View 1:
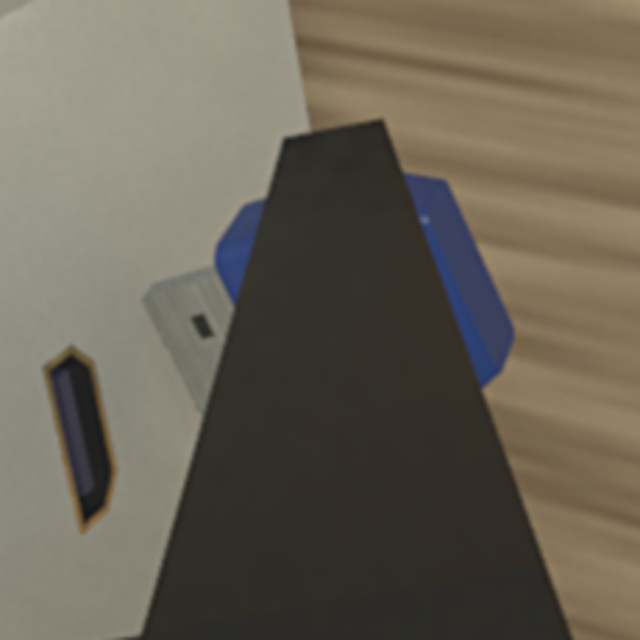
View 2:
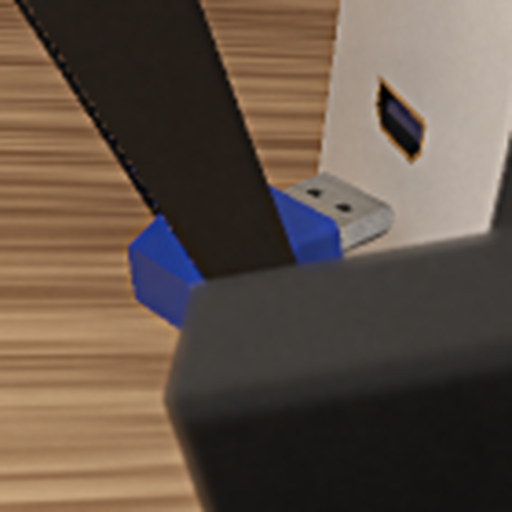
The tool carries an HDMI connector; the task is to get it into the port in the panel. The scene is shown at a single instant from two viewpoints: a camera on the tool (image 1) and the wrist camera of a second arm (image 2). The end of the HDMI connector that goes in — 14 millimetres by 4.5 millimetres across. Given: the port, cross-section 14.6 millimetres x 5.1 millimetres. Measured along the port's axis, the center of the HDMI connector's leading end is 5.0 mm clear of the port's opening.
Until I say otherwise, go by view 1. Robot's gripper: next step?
Swing the HDMI connector's tail end 20° down in the image and 3° closer to the camera, pivoting on its tip. Twist it 4° clockwise, as seen from its tail end. Move the HDMI connector 0.8 cm down in the image and 0.6 cm closer to the camera. Then guide it straight in.
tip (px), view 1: [184, 356]
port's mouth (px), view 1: [83, 434]
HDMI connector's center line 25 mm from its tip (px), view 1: [447, 282]
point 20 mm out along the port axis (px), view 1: [285, 465]
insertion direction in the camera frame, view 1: [-0.84, -0.03, 0.54]
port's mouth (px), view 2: [399, 122]
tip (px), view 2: [361, 204]
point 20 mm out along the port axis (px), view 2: [242, 128]
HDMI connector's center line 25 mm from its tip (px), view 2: [179, 285]
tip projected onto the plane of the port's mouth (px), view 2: [399, 202]
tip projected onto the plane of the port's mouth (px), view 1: [137, 350]
